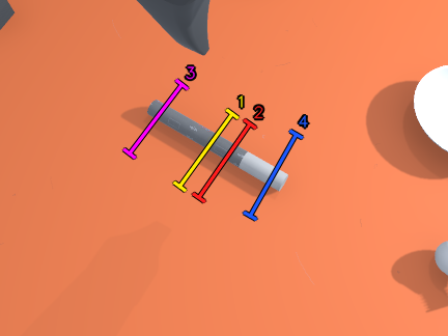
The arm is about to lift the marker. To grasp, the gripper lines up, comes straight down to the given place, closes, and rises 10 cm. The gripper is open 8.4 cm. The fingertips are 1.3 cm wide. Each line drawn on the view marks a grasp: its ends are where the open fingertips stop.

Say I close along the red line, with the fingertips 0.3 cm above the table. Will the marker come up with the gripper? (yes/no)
yes
